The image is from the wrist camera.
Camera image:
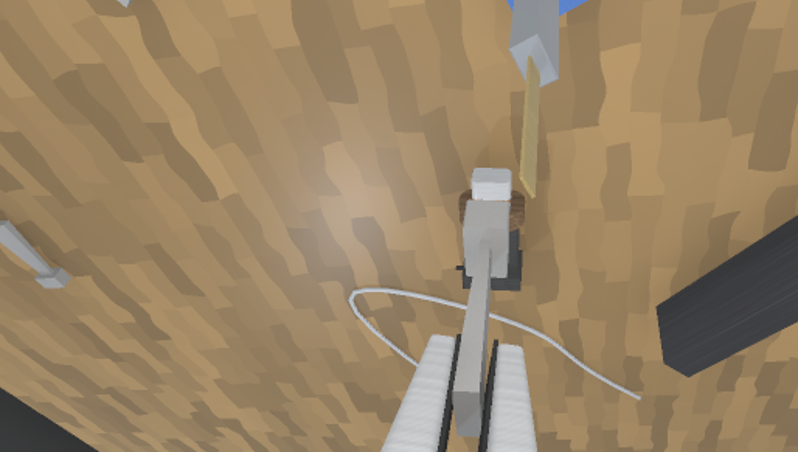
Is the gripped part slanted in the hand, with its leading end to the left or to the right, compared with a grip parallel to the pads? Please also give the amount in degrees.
1° left
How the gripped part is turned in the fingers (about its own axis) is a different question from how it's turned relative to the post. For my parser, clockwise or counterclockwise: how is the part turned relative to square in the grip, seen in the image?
counterclockwise
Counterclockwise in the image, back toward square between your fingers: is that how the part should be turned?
No
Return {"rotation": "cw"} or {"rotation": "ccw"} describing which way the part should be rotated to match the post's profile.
{"rotation": "ccw"}
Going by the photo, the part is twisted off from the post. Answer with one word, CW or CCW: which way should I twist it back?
CCW
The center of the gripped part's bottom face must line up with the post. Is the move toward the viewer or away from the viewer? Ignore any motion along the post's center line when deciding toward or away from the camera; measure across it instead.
toward
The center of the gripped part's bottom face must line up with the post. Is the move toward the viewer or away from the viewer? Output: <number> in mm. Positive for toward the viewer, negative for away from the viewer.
6
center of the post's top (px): [527, 188]
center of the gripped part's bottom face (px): [488, 225]
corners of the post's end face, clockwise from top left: [519, 179], [523, 177], [535, 197], [531, 199]
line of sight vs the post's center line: 37°
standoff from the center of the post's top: 7 mm
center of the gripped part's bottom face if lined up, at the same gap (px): [526, 208]
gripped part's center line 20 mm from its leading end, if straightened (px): [481, 291]
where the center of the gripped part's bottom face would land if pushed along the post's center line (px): [491, 206]
